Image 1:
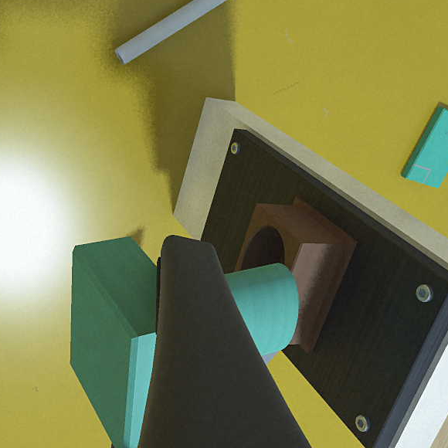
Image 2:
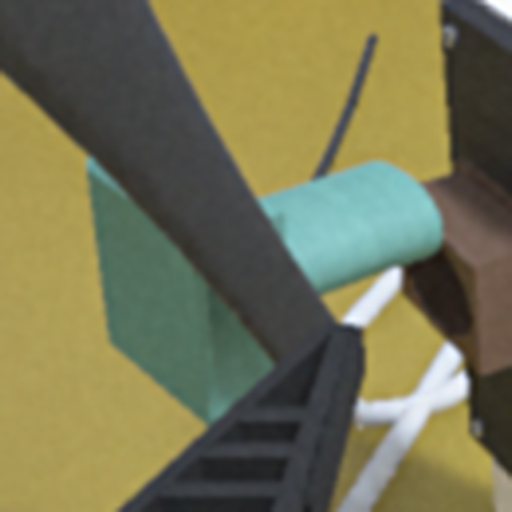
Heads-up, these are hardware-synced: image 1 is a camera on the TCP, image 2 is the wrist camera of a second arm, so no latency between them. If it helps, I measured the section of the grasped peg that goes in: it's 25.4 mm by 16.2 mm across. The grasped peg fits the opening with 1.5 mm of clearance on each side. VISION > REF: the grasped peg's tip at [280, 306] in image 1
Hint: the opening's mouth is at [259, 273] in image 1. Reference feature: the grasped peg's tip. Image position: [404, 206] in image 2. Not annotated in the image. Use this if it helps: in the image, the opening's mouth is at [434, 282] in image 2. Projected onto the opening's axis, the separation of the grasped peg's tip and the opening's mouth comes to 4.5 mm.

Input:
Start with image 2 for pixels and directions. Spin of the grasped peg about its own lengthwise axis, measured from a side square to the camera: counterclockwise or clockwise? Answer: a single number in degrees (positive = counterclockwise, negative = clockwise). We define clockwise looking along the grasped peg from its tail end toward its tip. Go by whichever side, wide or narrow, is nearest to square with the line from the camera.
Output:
-33
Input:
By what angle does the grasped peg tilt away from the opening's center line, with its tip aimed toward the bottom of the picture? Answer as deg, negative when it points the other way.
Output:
-2
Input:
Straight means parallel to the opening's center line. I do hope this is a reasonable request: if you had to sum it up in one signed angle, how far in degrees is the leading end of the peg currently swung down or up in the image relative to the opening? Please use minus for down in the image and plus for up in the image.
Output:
+2°
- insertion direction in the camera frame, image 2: [0.83, -0.29, 0.47]
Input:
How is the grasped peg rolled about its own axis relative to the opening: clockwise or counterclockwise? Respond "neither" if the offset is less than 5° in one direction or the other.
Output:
neither
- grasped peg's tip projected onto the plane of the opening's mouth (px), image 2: [426, 199]
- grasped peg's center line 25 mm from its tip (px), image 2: [286, 248]
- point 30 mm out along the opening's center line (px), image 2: [285, 332]
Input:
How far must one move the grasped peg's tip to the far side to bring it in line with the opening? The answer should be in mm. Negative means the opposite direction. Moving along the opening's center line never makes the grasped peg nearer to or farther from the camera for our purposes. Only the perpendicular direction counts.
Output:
9.0
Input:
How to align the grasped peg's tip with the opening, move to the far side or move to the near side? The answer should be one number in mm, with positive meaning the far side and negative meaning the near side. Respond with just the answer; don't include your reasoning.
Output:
9.0
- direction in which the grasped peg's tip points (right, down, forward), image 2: [0.72, -0.30, 0.62]
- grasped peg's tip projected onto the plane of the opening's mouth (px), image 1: [294, 306]
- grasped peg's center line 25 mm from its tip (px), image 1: [196, 327]
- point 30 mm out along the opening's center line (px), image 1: [166, 272]
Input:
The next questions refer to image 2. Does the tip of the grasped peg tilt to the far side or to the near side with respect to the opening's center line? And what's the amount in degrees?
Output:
far side, 11°
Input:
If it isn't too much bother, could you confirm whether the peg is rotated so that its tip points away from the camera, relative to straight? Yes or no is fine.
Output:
Yes
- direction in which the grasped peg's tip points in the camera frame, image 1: [0.89, -0.14, 0.43]
